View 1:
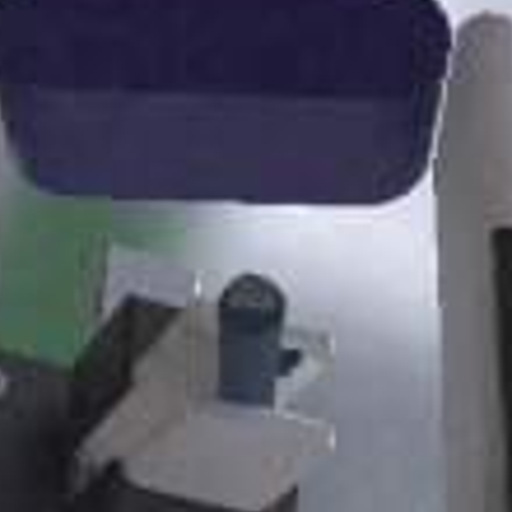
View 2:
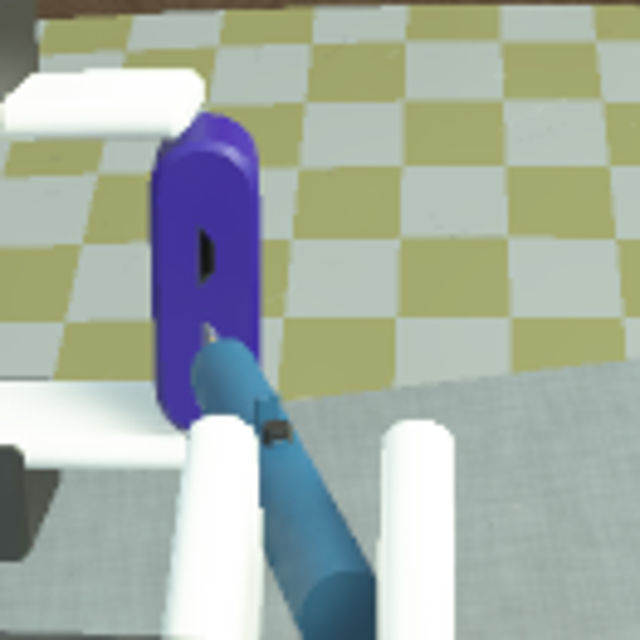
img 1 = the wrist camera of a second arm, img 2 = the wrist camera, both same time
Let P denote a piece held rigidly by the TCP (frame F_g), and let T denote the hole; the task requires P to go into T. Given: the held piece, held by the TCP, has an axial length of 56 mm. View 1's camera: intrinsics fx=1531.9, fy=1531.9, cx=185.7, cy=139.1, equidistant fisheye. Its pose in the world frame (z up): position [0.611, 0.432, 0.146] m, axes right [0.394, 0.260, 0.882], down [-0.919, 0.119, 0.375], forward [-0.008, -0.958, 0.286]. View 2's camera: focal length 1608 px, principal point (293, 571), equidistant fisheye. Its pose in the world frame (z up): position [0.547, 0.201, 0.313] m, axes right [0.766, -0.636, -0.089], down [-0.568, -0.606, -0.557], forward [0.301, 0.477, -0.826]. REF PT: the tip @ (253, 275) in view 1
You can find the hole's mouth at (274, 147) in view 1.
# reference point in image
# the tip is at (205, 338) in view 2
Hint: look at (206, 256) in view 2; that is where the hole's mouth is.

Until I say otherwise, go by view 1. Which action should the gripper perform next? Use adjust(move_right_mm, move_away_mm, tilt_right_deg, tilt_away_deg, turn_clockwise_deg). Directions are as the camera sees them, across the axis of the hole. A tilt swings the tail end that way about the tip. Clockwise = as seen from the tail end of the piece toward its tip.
adjust(1.5, -0.4, 0, -11, 0)
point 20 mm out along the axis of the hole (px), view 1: (269, 264)
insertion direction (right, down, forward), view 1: [-0.03, -0.56, -0.83]
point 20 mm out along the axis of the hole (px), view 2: (201, 313)
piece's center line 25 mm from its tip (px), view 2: (254, 437)
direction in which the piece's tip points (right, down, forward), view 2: [-0.21, -0.46, 0.86]
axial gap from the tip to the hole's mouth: 23.1 mm
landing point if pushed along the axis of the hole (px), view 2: (210, 269)
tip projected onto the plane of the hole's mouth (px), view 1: (256, 142)
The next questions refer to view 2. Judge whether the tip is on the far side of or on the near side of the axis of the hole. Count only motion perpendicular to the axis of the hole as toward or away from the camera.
far side
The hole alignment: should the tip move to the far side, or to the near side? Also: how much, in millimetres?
1.5 mm to the near side
